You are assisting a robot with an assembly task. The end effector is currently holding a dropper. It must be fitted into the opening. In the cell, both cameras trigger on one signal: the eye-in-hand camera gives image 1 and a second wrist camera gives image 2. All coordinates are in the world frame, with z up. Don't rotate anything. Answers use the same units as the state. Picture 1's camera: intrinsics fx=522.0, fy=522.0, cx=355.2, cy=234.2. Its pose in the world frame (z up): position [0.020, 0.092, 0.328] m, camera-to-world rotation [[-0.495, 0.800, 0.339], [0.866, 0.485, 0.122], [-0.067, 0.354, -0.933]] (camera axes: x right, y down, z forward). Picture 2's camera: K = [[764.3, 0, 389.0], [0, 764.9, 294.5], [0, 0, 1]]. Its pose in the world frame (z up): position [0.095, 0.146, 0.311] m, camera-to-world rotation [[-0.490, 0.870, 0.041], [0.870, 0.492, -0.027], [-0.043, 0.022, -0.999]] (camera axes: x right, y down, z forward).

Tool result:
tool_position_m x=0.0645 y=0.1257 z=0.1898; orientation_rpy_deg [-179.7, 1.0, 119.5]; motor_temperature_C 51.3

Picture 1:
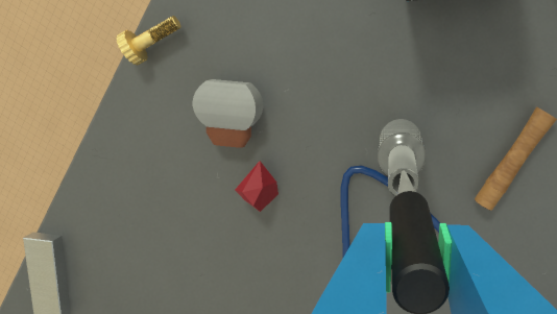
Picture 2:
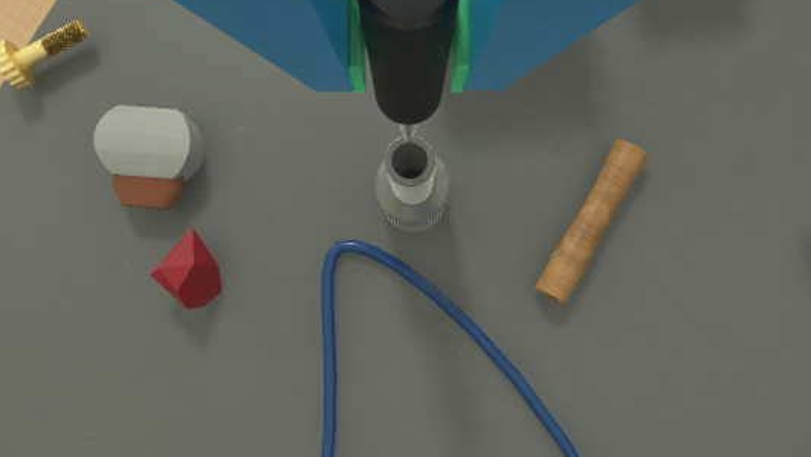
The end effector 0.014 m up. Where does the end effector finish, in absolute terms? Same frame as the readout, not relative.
x=0.0645 y=0.1257 z=0.2038
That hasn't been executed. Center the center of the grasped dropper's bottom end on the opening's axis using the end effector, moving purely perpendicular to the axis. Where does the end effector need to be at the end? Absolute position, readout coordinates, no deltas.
x=0.0693 y=0.1287 z=0.1898
